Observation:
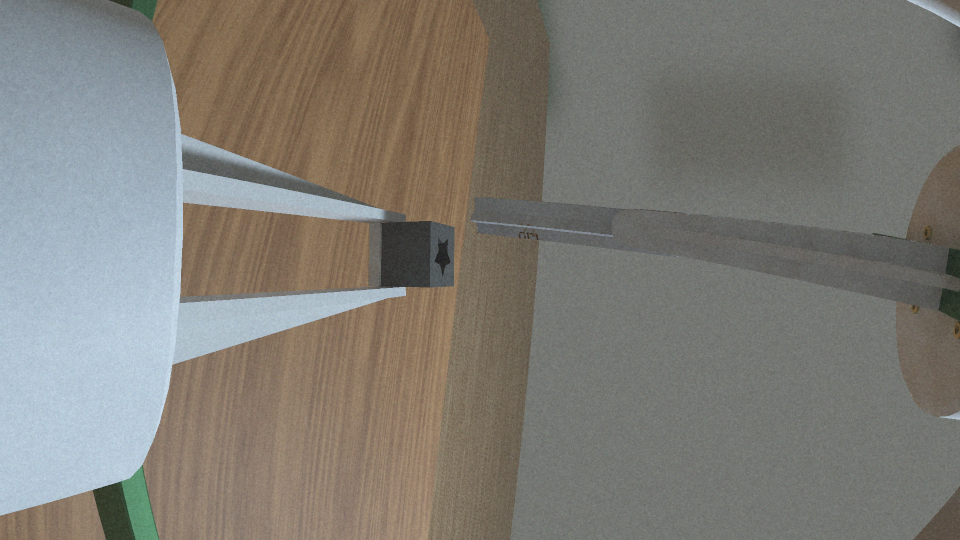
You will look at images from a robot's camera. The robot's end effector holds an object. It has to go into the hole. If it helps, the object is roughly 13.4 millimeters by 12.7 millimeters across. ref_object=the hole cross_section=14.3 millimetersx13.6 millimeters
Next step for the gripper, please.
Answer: Tilt the object's tail end 7 deg toward the top of the picture and 10 deg to the far side, pivoting on its leading end. Roll it 9 deg clockwise, as seen from its tail end. Move the object 1.4 cm toward the bottom of the picture and 0.9 cm to the near side. Then push it straight in.

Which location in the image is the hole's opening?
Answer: x=442, y=255

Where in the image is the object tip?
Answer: x=478, y=213

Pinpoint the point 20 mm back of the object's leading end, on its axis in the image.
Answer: x=531, y=218

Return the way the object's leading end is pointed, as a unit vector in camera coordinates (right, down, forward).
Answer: [-0.87, -0.13, 0.47]

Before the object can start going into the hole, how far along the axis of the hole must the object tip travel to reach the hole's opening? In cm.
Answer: 1.0 cm

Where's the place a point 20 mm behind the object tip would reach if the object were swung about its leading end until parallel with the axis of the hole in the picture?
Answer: x=534, y=211

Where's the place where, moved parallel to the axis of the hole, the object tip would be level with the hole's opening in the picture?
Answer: x=451, y=214
